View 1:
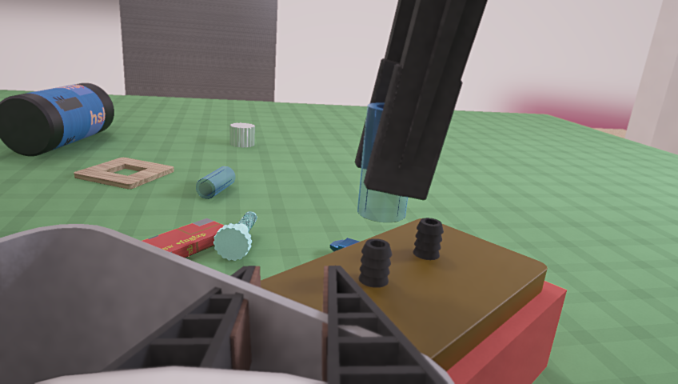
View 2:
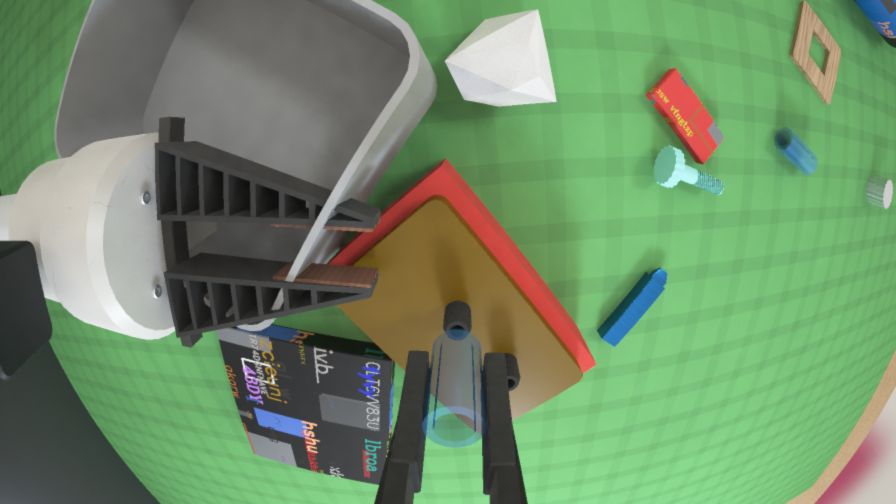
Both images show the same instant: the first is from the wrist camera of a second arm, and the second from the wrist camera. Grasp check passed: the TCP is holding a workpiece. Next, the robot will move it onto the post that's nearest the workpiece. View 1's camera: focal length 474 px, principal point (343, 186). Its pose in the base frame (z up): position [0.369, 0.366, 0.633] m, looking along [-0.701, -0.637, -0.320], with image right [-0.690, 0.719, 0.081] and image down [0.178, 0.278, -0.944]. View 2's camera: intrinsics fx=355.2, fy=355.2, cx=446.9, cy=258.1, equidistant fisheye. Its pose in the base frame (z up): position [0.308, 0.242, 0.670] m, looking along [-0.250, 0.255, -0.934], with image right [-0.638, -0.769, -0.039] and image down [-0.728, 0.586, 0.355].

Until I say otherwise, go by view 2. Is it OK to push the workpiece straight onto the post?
Yes. It's lined up and straight, so guide it straight on.
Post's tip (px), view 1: (377, 243)
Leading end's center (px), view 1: (381, 213)
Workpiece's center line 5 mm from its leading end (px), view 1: (382, 198)
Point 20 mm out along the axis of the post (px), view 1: (384, 184)
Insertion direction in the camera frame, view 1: [-0.08, 0.94, 0.32]
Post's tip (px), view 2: (457, 331)
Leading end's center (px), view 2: (456, 349)
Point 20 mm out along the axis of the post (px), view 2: (456, 368)
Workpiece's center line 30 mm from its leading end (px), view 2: (454, 419)
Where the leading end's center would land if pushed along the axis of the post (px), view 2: (457, 331)
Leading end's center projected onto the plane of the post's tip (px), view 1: (377, 243)
